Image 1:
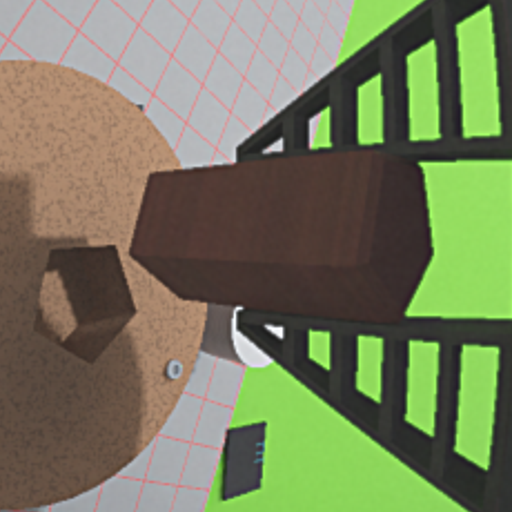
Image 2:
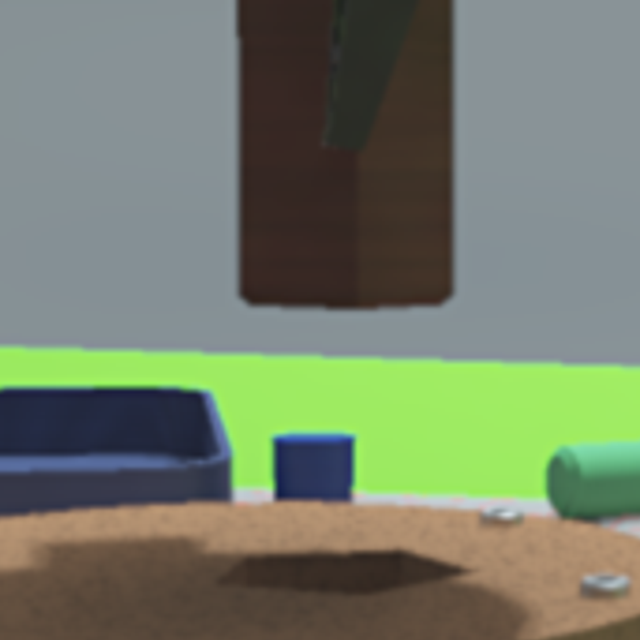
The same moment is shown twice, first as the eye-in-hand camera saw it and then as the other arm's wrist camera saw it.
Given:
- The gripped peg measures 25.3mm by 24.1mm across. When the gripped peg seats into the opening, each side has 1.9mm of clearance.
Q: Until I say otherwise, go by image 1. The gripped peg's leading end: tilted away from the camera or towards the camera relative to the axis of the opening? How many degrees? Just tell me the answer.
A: 0°
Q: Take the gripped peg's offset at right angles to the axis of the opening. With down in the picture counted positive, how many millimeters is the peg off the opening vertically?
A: -16.5 mm
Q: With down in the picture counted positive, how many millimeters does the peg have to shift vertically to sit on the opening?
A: 16.5 mm
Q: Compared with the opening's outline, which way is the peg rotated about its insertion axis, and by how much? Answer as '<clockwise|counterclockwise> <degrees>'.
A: clockwise 2
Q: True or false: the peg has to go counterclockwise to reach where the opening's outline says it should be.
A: True.
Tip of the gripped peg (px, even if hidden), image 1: (176, 231)
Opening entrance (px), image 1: (87, 300)
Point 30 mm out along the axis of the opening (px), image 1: (169, 316)
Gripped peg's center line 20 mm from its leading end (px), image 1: (254, 231)
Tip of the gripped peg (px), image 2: (343, 304)
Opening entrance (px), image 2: (341, 570)
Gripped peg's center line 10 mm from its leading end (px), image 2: (343, 221)
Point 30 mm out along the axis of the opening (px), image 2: (341, 310)
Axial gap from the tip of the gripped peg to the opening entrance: 29.6 mm
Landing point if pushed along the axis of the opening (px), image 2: (343, 546)
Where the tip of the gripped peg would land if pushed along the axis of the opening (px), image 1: (93, 230)
